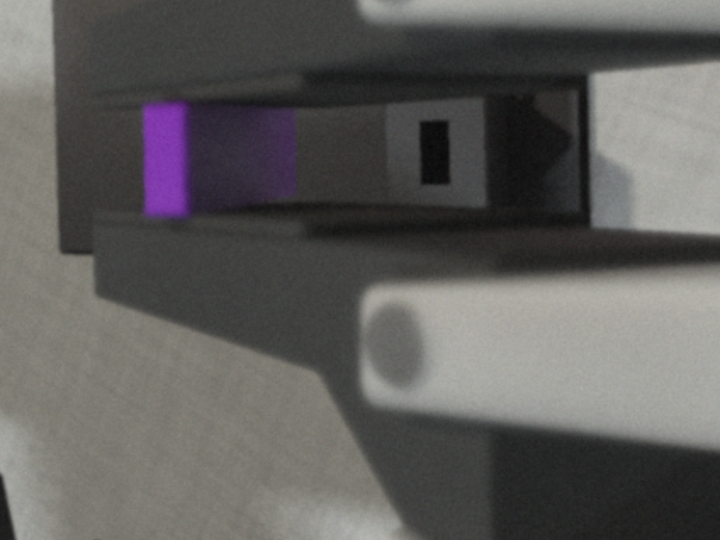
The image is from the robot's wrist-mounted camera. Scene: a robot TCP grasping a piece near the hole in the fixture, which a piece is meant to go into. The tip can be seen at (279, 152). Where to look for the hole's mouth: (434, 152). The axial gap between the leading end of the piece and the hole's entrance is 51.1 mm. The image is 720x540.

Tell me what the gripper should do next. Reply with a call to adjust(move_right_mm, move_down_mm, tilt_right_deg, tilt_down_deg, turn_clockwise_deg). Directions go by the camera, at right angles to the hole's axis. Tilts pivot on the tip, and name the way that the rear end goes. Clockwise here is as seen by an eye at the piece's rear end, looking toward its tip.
adjust(4.9, 0.3, -3, -1, -1)
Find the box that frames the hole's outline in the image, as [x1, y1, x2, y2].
[419, 119, 450, 185]
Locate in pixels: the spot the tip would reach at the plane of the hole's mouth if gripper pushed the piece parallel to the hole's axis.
(394, 150)
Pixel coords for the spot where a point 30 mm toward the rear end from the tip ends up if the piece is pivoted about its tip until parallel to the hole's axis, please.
(163, 155)
